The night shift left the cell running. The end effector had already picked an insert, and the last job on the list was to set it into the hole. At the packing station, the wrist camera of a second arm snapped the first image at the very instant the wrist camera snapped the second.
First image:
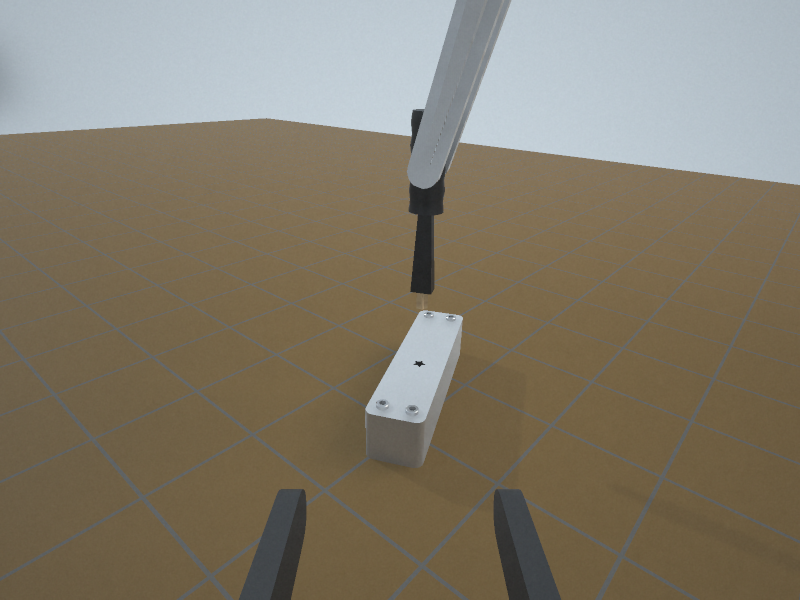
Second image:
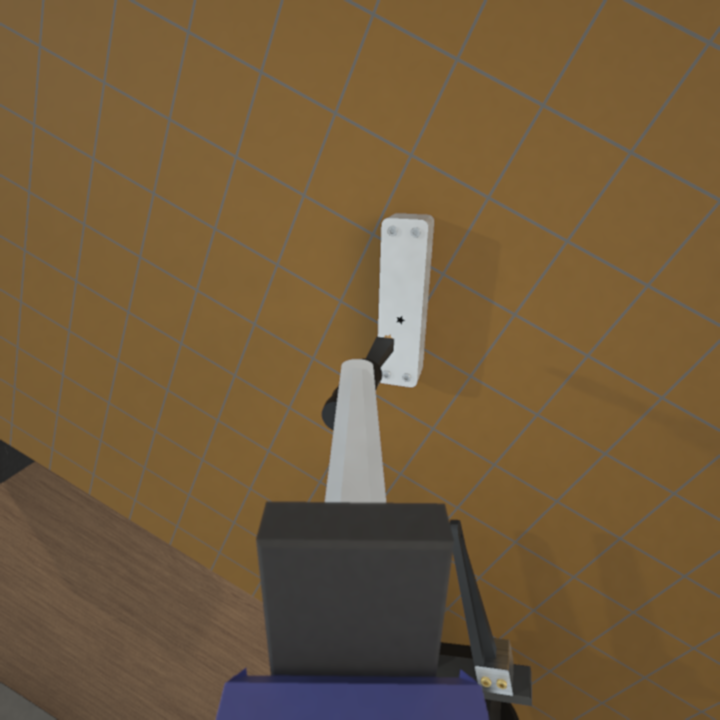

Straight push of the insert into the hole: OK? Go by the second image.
Yes. It's lined up and straight, so guide it straight in.

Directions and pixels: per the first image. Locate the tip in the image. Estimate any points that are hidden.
(421, 307)

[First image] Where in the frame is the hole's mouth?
(419, 363)

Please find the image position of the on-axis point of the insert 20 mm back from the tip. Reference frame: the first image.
(423, 258)

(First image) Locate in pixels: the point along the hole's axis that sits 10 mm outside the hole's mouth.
(420, 342)

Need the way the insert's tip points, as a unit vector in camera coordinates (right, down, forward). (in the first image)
[-0.02, 0.91, 0.42]

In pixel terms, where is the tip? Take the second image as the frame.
(389, 337)

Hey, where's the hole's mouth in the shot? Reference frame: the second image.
(400, 320)

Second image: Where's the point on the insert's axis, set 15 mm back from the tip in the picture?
(381, 350)

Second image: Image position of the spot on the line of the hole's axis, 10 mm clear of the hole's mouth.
(396, 326)

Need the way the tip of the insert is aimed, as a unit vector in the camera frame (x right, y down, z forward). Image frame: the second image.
[0.28, -0.39, 0.87]

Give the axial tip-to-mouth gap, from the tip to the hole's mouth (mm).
25.0 mm

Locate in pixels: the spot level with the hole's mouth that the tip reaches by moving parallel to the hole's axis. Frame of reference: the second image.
(400, 320)

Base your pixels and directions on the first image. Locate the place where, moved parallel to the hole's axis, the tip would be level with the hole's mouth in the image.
(419, 363)

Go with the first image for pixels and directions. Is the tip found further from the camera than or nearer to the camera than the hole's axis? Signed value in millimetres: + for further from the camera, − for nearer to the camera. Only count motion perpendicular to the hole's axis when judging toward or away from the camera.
0.0

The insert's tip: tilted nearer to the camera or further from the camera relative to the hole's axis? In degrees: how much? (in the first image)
0.0°

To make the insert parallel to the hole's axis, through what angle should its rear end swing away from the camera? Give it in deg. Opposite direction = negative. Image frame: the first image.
0.0
